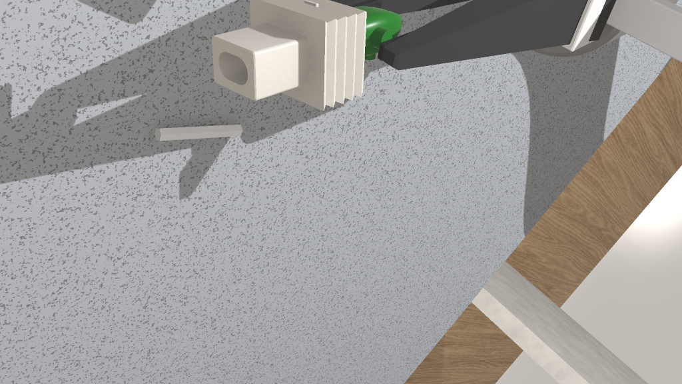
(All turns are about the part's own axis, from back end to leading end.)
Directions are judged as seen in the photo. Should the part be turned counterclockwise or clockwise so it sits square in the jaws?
Clockwise
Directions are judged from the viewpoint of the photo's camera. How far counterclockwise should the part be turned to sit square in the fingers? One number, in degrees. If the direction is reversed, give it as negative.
-13
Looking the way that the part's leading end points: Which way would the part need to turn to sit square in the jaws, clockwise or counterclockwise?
Counterclockwise
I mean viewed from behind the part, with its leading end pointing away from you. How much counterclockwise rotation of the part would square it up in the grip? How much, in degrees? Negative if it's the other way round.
13
